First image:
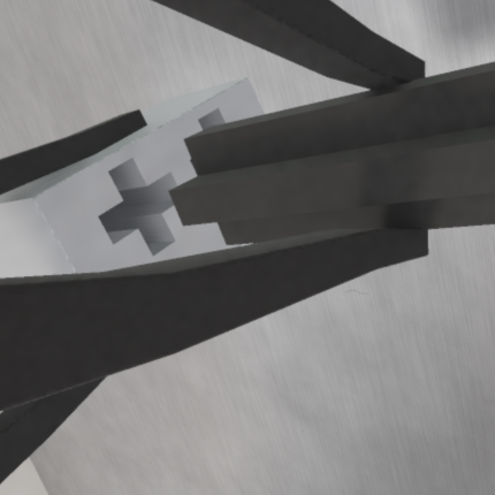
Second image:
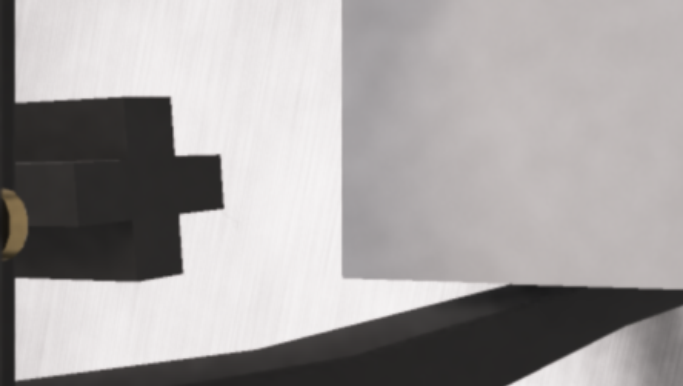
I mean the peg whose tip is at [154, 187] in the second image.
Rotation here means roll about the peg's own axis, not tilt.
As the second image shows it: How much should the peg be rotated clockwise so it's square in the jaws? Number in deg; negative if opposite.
-24
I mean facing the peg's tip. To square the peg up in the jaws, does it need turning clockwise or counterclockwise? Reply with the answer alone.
Counterclockwise
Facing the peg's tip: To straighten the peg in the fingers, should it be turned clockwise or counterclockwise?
Counterclockwise
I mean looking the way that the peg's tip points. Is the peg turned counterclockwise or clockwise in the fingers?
Counterclockwise
